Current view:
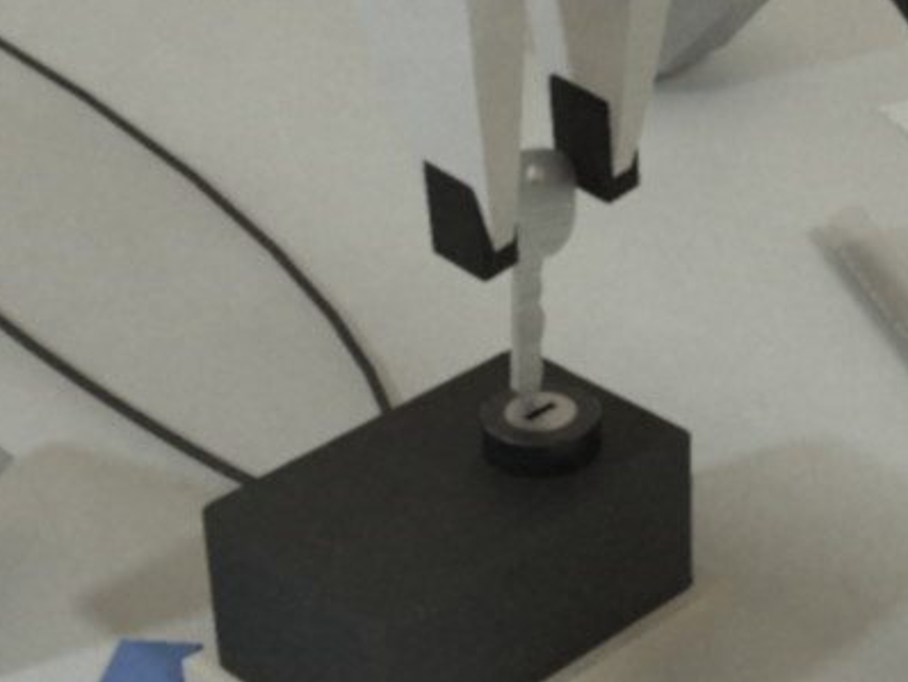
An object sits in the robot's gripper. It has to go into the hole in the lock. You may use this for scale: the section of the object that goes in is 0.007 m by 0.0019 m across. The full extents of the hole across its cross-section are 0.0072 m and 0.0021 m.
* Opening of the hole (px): (540, 411)
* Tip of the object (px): (527, 400)
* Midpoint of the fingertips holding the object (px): (538, 218)
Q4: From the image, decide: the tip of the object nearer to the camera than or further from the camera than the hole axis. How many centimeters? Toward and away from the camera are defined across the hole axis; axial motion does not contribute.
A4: 0.3 cm further
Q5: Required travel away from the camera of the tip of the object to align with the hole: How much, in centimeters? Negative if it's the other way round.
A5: -0.3
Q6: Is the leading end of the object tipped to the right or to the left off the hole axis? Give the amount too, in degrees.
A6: 3 deg left
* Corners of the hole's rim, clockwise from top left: (522, 417), (551, 401), (558, 405), (530, 421)
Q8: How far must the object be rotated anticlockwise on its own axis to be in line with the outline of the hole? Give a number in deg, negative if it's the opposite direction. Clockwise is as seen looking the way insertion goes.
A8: 0
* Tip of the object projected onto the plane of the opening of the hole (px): (528, 403)
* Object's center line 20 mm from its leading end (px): (529, 295)
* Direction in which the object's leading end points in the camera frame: [-0.03, 0.98, 0.22]
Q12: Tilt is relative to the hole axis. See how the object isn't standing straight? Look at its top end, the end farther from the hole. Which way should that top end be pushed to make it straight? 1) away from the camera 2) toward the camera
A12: 2
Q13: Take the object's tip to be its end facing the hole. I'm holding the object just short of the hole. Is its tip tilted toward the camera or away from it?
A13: Toward the camera.
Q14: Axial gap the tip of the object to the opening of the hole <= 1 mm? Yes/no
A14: Yes
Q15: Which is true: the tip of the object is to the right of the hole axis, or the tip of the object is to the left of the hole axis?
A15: Left
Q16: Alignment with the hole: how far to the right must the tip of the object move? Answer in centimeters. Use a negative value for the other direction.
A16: 0.2
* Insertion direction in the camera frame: [0.00, 0.89, 0.45]
